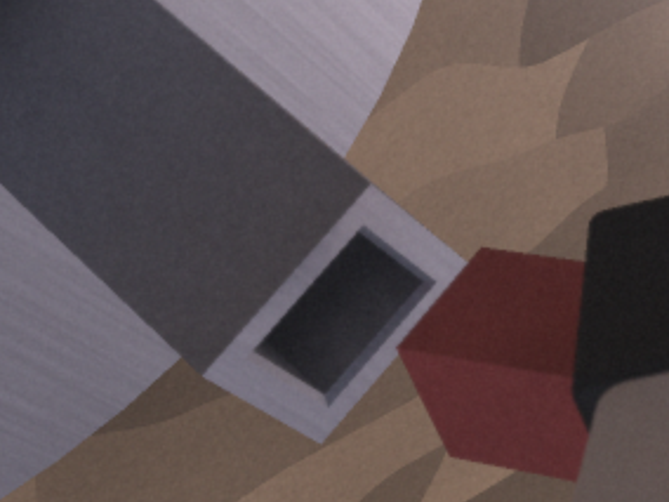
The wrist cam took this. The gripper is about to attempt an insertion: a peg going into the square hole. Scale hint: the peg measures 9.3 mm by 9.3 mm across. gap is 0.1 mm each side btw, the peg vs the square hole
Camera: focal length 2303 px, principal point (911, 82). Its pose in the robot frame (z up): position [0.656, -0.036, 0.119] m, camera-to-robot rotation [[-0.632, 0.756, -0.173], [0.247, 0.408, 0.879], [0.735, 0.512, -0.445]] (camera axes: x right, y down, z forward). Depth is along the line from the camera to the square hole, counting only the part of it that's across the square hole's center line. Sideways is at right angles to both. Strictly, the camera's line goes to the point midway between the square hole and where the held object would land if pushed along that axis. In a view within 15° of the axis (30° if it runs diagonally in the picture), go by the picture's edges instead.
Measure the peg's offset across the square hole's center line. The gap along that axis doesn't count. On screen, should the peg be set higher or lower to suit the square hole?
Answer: lower

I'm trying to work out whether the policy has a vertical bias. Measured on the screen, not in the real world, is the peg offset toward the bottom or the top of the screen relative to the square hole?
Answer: Top

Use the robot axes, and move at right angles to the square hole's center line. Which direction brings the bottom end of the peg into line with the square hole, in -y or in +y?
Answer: -y

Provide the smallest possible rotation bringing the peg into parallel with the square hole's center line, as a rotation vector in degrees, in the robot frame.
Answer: [-10, 24, 0]

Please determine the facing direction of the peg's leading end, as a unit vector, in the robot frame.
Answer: [0.41, 0.17, -0.89]

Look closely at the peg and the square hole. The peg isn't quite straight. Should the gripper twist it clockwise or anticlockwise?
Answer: anticlockwise

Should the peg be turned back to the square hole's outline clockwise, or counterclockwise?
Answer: counterclockwise

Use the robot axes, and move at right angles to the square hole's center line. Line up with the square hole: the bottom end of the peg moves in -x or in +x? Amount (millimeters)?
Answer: 3.2 mm +x

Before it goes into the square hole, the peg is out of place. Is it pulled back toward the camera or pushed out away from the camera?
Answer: Pushed out

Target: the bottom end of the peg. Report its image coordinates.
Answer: (461, 350)

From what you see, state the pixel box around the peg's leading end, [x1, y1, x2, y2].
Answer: [391, 246, 525, 456]

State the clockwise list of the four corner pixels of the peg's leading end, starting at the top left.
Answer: (476, 246), (525, 354), (445, 456), (391, 346)

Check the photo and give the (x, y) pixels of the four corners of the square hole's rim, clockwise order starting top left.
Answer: (361, 234), (428, 285), (329, 399), (255, 354)

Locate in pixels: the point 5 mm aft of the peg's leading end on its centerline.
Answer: (524, 361)

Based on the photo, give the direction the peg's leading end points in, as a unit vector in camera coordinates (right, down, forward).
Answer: [-0.87, -0.08, 0.48]

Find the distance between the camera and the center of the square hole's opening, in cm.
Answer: 15.0 cm

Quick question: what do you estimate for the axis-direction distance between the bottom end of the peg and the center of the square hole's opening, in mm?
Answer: 7.1

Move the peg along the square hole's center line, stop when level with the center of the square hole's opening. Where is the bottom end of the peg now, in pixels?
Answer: (389, 288)

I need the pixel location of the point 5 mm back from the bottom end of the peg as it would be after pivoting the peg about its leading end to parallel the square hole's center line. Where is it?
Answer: (513, 396)

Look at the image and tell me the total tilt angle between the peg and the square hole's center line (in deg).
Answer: 27
